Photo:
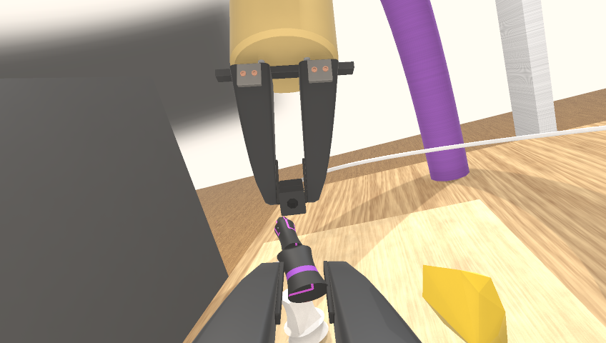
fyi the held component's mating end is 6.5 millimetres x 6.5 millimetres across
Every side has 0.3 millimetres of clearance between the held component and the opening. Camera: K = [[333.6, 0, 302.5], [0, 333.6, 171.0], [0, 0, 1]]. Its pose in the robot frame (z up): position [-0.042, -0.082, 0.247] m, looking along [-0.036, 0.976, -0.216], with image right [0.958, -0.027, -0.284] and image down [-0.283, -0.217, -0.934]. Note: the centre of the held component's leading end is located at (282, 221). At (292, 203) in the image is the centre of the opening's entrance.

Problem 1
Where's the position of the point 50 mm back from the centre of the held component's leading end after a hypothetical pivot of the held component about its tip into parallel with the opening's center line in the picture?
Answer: (282, 280)
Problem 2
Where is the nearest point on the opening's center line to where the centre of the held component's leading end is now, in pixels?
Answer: (294, 233)
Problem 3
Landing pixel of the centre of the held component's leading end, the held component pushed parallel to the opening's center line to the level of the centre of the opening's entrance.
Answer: (282, 193)
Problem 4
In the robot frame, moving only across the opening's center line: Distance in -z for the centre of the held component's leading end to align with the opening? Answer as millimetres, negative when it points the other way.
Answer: 9.0
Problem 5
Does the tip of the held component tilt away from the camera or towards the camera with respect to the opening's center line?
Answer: Away
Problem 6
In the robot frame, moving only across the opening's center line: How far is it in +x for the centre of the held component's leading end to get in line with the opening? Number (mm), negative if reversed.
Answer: 4.5
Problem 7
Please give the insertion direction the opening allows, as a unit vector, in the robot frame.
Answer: [0.00, 0.99, 0.13]
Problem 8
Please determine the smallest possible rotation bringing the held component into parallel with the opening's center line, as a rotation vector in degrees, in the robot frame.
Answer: [0, 1, -9]
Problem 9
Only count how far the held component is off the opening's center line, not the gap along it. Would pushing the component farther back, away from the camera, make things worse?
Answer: No
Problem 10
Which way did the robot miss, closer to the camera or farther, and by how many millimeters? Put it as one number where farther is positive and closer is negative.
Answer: -7.6 mm
